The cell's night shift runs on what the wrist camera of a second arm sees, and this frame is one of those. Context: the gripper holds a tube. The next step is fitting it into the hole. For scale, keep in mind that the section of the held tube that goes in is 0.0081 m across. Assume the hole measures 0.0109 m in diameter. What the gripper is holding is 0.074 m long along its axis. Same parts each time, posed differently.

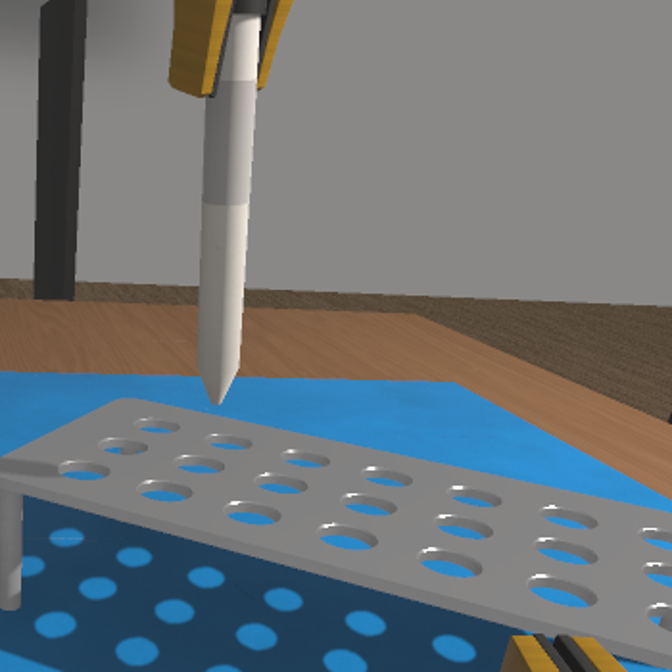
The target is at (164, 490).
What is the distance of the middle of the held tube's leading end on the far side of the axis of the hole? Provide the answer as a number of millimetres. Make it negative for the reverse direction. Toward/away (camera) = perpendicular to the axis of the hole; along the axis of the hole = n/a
1.2

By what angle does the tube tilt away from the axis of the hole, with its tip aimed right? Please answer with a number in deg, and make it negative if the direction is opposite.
4

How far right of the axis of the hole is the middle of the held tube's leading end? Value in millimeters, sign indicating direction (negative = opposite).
8.2

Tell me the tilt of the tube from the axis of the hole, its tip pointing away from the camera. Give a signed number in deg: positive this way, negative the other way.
5

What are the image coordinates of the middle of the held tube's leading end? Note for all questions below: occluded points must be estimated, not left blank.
(216, 402)

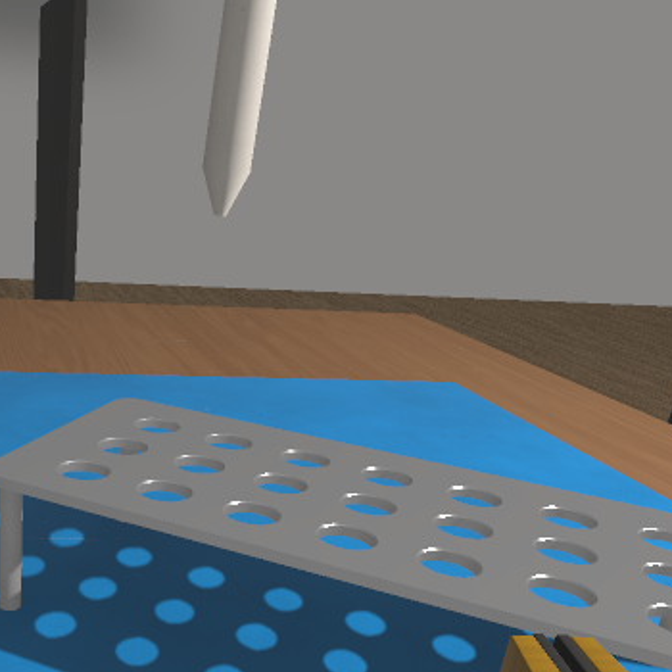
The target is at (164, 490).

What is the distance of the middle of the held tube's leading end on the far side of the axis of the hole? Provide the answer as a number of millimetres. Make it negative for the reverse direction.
-3.3

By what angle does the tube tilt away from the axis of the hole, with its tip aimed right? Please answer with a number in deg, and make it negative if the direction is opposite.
-2

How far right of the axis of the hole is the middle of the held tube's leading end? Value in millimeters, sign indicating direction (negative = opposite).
4.8

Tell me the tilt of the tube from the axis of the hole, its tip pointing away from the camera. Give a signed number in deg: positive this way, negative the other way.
-2

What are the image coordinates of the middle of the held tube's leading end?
(219, 215)

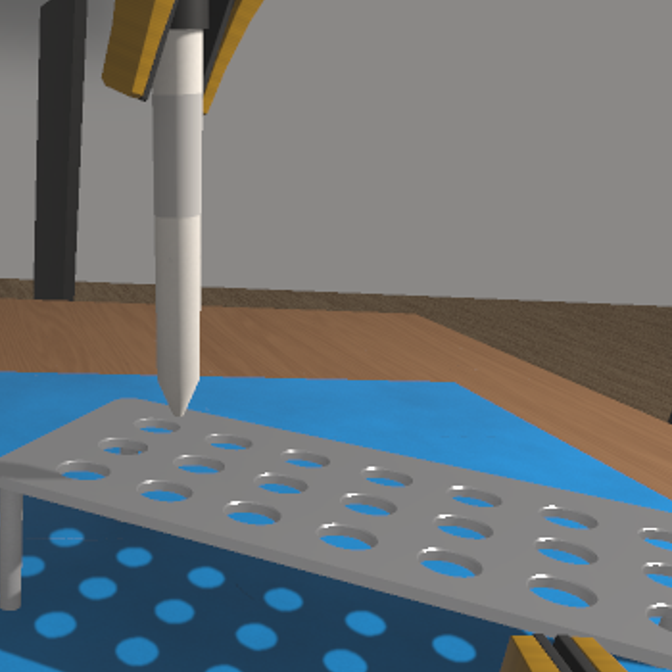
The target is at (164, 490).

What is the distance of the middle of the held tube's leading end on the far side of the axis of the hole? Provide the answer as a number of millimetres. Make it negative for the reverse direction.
-0.7

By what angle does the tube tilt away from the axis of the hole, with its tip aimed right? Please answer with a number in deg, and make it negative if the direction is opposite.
6

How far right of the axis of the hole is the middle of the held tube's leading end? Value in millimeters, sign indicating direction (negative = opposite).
1.2

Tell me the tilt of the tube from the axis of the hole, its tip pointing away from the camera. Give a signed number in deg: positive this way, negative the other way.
4

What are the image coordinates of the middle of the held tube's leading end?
(178, 414)

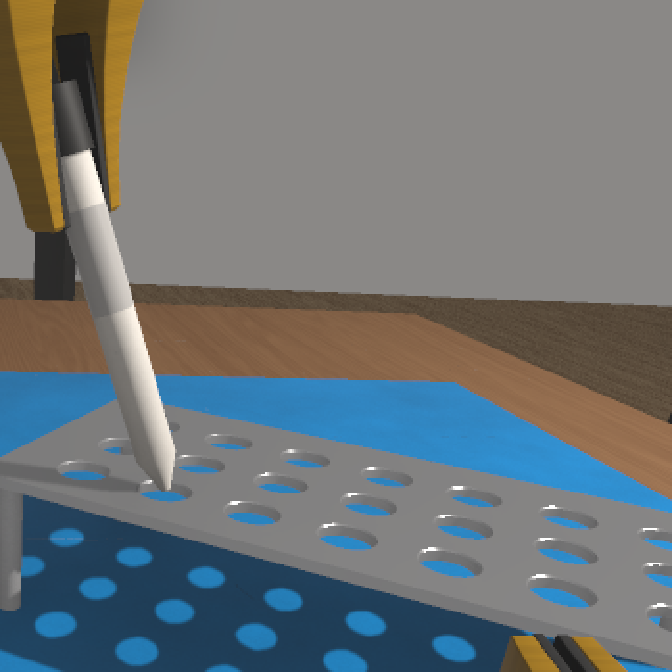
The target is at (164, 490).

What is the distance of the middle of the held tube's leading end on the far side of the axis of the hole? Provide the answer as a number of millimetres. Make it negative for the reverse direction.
-0.6

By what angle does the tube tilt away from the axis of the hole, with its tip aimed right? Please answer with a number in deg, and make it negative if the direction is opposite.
21

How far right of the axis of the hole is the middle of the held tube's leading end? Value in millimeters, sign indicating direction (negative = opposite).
0.2

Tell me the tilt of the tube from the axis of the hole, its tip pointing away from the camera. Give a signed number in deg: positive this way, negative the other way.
-1

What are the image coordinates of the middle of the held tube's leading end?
(165, 489)

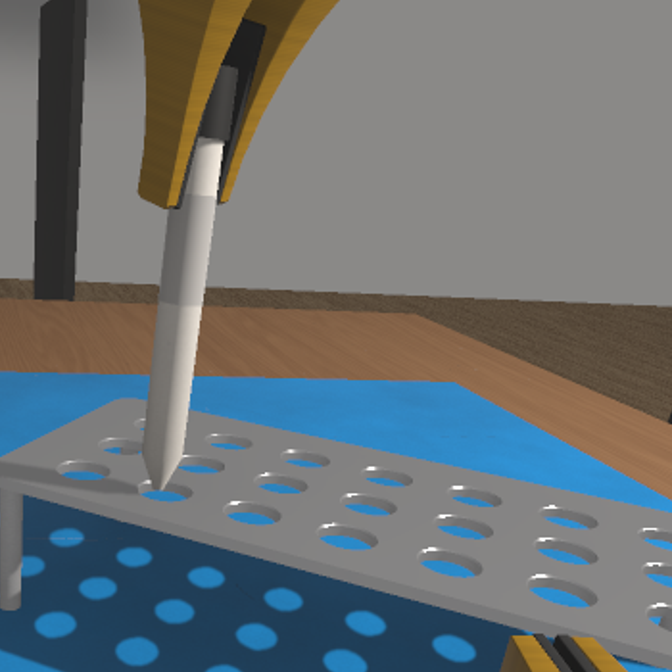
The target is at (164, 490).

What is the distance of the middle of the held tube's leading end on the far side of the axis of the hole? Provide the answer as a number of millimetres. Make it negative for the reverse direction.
-2.1

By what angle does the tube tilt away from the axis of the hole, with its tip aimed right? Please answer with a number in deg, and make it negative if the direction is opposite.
-1

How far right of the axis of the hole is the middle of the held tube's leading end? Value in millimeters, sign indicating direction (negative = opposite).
-1.4

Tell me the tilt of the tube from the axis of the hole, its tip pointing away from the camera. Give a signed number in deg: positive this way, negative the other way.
-2

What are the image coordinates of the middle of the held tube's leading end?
(157, 489)

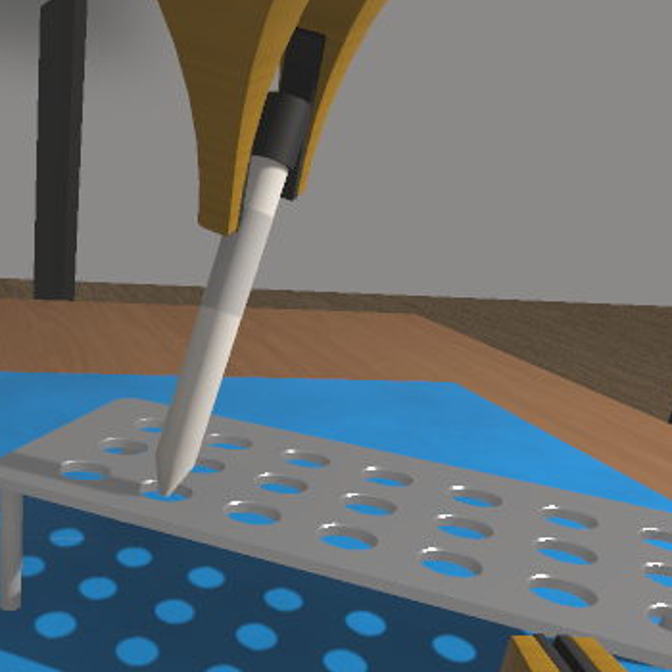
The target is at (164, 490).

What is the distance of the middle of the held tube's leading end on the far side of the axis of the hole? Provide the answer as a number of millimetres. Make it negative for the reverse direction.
-3.5

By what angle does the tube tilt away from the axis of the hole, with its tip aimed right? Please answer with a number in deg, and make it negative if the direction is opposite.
-12

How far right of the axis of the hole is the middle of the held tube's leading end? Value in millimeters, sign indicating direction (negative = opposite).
-0.1

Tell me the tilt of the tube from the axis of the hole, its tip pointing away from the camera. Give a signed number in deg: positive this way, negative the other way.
-13

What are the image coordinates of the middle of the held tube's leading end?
(163, 494)

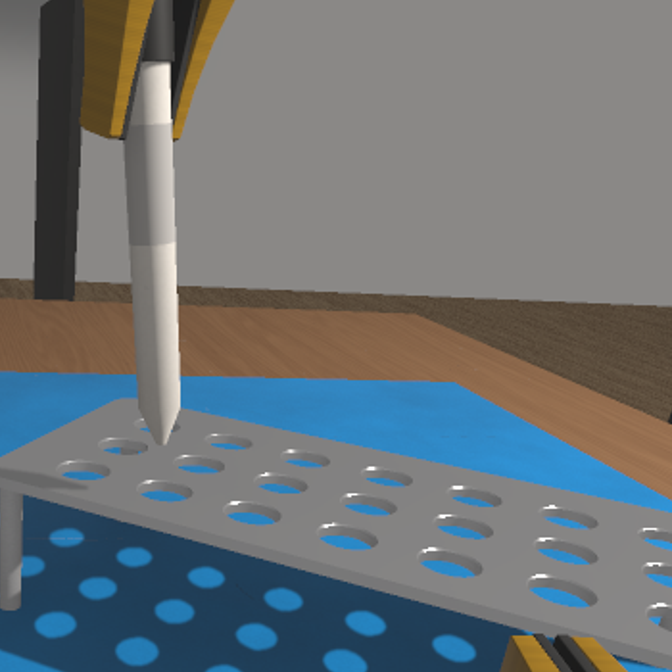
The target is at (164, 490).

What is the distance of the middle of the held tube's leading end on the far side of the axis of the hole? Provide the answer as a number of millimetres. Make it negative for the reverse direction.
-4.5

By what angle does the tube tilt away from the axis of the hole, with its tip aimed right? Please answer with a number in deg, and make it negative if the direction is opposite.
8

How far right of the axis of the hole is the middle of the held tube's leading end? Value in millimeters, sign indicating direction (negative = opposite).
-1.6

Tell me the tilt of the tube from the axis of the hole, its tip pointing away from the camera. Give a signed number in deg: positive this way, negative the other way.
0

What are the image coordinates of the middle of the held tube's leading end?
(161, 443)

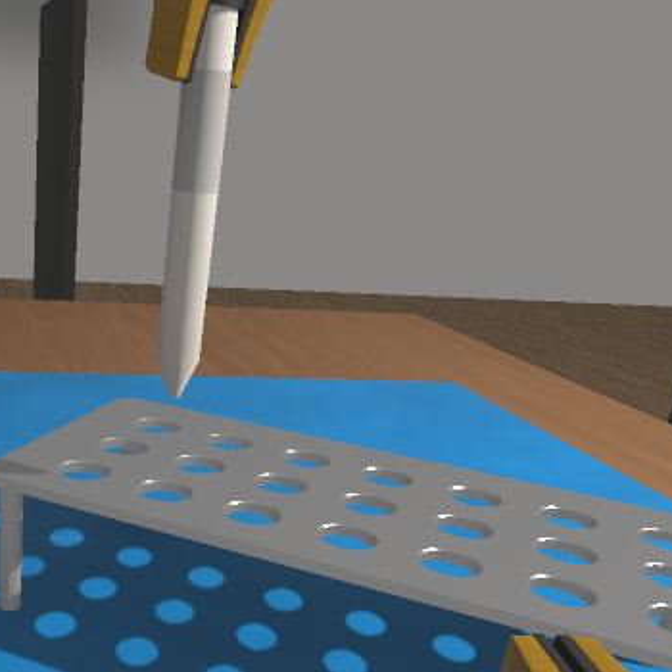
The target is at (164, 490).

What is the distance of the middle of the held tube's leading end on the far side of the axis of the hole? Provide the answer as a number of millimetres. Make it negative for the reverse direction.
0.0

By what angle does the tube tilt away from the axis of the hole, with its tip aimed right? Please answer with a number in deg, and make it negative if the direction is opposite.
0

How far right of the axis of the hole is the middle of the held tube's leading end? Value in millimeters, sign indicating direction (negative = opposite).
0.0

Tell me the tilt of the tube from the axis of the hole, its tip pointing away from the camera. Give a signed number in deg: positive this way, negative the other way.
0

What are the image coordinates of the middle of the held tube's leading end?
(174, 396)
